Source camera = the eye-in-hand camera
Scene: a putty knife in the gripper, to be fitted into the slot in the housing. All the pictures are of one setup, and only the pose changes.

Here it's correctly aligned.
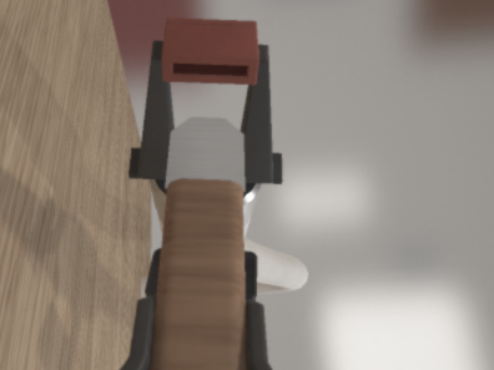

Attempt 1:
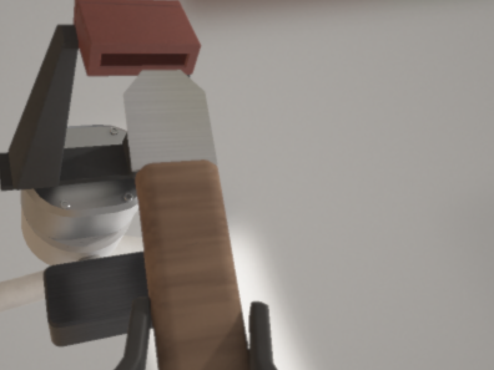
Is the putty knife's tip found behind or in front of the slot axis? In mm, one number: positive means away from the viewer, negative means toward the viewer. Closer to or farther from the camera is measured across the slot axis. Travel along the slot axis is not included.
-4.1

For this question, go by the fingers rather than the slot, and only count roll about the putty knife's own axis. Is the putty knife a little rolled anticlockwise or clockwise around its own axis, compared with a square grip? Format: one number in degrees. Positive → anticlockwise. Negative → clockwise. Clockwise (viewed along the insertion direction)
-12
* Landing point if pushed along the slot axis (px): (151, 47)
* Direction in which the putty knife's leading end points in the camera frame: [-0.15, -0.94, 0.29]

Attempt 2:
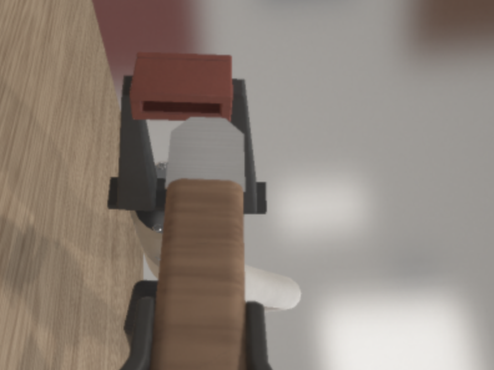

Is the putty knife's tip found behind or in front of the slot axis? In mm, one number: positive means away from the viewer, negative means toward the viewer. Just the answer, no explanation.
-3.0

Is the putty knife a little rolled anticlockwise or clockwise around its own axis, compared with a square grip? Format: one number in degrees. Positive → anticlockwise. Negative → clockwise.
0
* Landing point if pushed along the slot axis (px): (208, 103)
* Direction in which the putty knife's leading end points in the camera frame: [0.03, -0.79, 0.61]

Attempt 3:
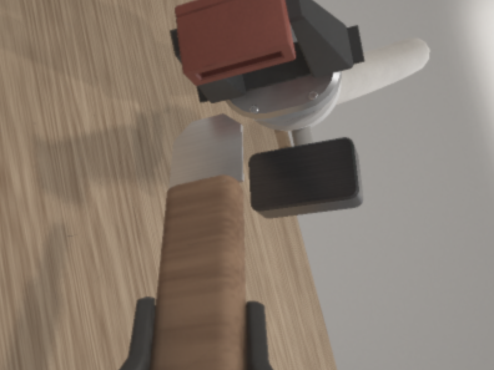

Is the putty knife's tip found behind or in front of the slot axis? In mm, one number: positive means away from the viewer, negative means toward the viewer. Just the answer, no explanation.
8.4

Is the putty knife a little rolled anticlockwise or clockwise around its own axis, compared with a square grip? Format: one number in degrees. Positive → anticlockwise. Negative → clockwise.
23
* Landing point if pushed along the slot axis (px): (202, 82)
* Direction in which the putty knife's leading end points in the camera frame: [0.03, -0.79, 0.61]

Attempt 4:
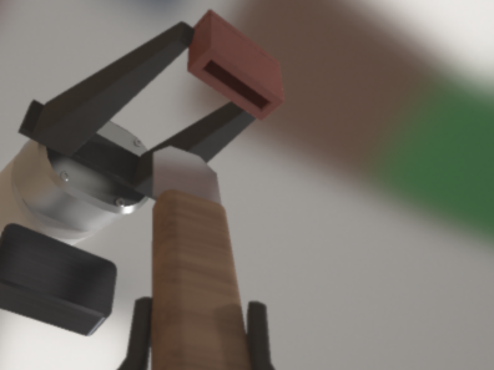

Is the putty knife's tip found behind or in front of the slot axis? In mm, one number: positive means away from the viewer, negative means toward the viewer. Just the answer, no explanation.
19.8

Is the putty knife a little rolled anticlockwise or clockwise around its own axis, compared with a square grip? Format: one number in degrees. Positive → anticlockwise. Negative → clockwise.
-24
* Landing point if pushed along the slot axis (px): (185, 127)
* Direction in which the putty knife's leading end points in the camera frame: [-0.07, -0.64, 0.76]

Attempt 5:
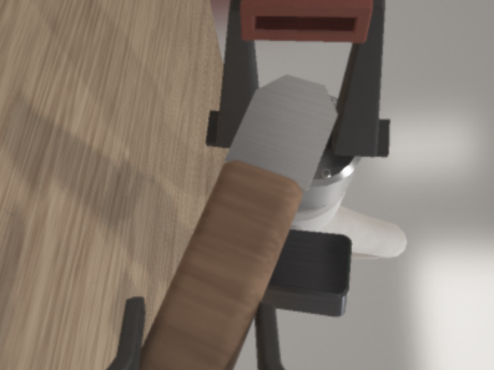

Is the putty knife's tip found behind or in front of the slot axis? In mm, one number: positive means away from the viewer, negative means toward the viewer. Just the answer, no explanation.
9.5

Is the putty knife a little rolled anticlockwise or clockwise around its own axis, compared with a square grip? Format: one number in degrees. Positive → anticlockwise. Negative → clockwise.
10
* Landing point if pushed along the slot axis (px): (307, 50)
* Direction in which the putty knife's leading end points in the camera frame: [0.40, -0.89, 0.22]

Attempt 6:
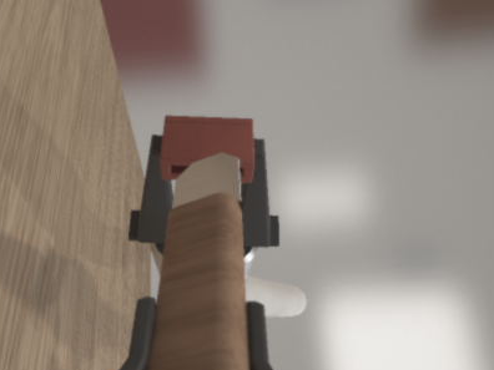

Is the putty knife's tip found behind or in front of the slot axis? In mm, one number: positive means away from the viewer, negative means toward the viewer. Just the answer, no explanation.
-9.6

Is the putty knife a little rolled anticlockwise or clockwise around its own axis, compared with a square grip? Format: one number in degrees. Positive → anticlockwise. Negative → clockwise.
26
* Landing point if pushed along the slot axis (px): (207, 155)
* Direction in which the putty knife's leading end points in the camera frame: [0.03, -0.61, 0.79]

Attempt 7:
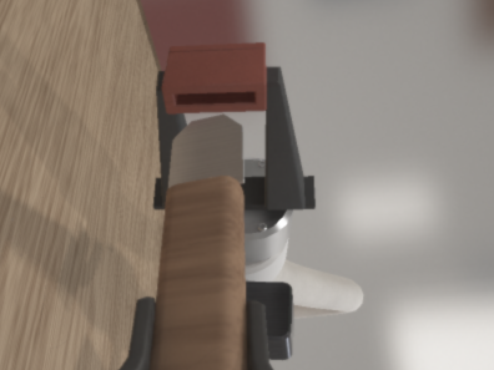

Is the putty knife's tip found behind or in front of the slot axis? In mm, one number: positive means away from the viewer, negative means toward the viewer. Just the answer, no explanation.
2.0

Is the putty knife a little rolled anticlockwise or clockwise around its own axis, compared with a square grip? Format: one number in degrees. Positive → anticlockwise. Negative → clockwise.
19
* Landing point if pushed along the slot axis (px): (209, 103)
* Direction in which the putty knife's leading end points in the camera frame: [0.03, -0.79, 0.61]
